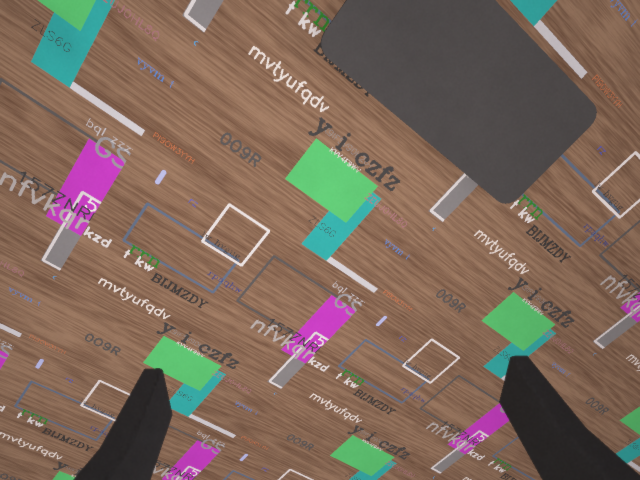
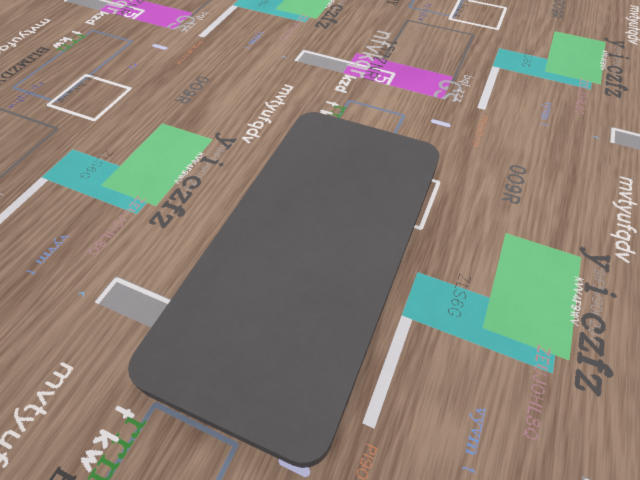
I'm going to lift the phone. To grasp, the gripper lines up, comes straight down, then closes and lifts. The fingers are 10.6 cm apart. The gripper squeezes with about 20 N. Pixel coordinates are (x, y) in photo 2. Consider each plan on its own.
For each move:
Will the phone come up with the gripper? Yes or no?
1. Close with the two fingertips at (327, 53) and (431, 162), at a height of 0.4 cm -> No
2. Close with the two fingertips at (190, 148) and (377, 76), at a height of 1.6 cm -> No
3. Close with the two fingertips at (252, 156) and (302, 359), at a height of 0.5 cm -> No
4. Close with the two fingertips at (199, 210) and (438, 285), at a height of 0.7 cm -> Yes
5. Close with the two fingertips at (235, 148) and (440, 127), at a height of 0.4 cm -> No
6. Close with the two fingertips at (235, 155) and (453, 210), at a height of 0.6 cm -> Yes
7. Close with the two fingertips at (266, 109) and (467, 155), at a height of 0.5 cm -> Yes
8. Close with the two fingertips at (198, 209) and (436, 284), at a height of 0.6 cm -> Yes
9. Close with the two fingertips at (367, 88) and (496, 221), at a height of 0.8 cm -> No
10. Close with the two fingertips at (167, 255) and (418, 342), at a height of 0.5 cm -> Yes
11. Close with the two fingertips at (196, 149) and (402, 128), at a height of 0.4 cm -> No
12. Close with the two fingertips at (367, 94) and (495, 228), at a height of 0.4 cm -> No
